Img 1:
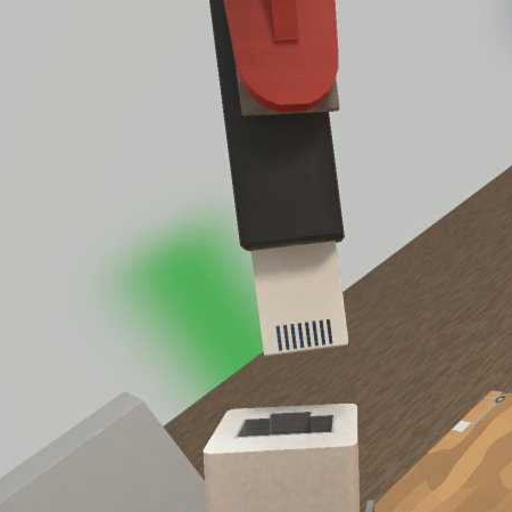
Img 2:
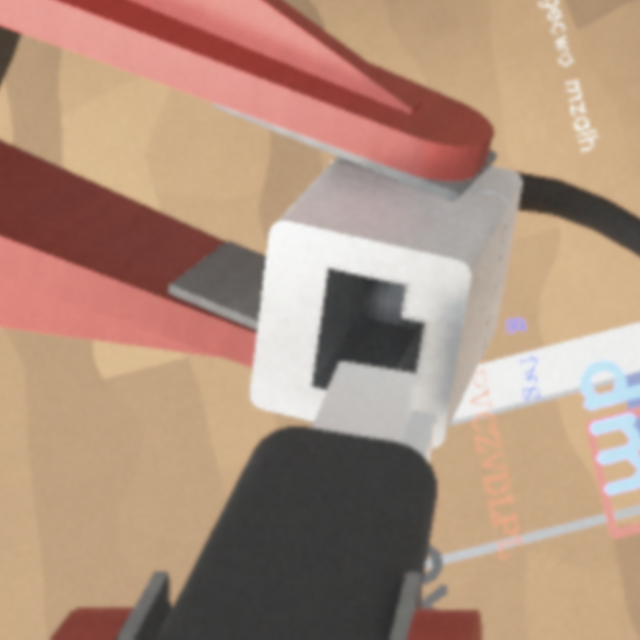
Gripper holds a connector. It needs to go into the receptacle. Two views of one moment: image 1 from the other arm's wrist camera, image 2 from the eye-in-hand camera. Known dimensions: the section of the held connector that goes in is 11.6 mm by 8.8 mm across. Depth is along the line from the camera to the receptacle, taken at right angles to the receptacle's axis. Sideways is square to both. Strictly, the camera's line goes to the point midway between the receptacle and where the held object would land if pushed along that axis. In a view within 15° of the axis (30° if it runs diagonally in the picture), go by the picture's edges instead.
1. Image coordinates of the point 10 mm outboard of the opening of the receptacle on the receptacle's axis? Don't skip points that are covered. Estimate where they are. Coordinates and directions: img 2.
(323, 389)

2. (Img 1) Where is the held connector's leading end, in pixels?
(308, 348)

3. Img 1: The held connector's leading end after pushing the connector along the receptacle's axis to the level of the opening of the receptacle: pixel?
(310, 415)

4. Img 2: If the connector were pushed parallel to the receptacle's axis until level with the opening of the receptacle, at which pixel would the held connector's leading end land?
(400, 375)

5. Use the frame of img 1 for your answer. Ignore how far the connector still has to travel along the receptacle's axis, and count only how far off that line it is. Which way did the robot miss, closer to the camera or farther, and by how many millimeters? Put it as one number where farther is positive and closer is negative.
+4.1 mm

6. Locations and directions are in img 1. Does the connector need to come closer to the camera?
Yes.

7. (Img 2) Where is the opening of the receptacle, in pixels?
(358, 336)

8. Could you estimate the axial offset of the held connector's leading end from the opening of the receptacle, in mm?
9.8 mm

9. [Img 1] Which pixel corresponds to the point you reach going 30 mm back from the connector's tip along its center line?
(282, 141)

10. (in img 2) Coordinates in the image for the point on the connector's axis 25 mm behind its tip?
(312, 587)

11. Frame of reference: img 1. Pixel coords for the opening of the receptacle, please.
(287, 425)

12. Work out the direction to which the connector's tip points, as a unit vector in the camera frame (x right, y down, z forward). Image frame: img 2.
[0.00, -0.19, 0.98]

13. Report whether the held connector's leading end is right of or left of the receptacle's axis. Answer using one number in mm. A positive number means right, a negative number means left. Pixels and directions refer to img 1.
3.3

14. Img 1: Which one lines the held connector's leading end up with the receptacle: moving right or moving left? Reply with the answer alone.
Left

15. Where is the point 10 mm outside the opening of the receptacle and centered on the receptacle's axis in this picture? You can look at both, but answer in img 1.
(284, 355)

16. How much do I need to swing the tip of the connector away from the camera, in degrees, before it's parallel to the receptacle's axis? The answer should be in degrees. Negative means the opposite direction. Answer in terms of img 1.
7

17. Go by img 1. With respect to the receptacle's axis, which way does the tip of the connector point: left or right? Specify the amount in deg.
Right, 5°

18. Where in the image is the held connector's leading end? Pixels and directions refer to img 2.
(369, 429)
